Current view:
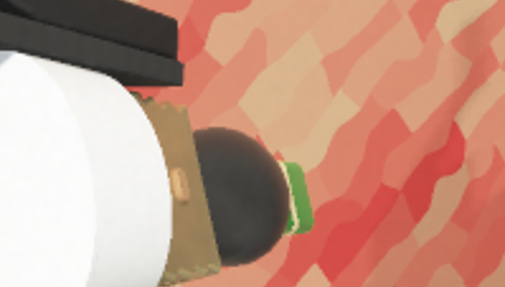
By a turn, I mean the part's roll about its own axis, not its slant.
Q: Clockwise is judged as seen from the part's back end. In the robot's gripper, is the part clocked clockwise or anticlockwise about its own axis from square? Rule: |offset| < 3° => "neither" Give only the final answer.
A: Anticlockwise
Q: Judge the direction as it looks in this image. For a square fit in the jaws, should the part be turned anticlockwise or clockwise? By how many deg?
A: Clockwise, 17°
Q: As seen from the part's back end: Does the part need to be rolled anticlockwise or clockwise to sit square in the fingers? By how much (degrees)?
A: Clockwise, 17°
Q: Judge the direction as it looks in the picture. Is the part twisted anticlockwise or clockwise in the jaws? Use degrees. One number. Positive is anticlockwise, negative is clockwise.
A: 17
